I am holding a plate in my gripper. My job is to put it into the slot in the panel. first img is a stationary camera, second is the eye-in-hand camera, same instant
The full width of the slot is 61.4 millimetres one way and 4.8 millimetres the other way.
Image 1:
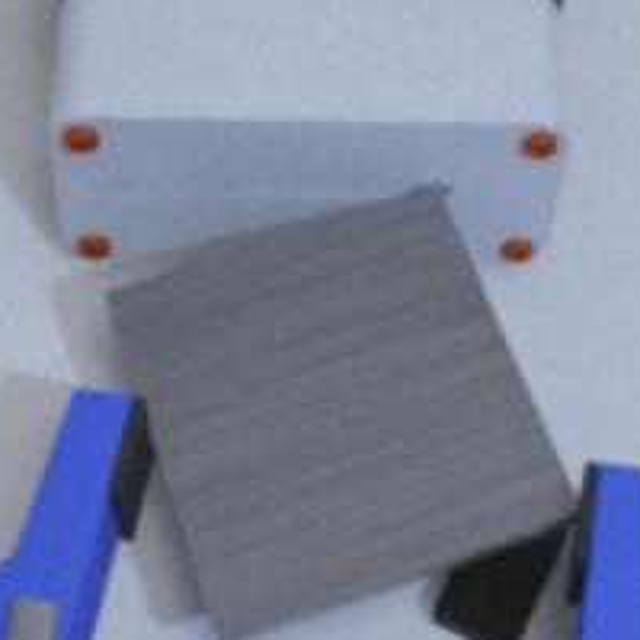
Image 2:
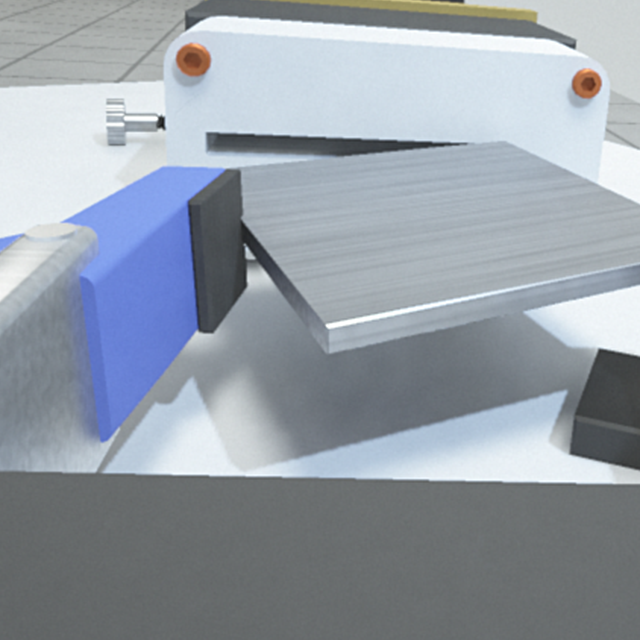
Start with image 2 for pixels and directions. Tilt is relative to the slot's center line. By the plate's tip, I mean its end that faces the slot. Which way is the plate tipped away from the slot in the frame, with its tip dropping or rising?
rising

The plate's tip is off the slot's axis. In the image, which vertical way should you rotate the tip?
Down

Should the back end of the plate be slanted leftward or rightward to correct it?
It should be slanted leftward.

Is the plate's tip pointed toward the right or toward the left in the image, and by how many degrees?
Toward the left, 19°

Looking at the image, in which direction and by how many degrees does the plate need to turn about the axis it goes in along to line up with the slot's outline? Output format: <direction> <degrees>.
clockwise 3

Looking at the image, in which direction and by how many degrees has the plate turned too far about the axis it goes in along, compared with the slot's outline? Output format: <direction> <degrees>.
counterclockwise 3
